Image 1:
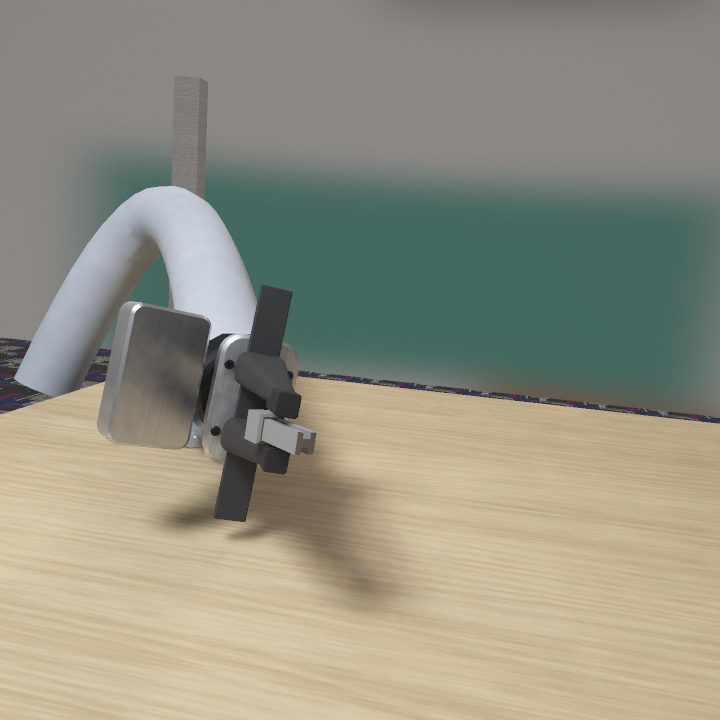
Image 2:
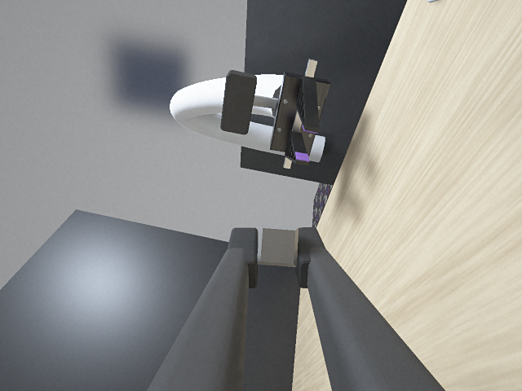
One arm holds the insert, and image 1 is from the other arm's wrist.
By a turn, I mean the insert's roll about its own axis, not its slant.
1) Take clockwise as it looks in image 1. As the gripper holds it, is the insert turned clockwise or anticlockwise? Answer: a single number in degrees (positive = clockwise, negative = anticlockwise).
-4

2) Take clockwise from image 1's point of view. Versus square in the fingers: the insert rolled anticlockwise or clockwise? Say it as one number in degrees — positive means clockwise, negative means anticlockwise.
-4
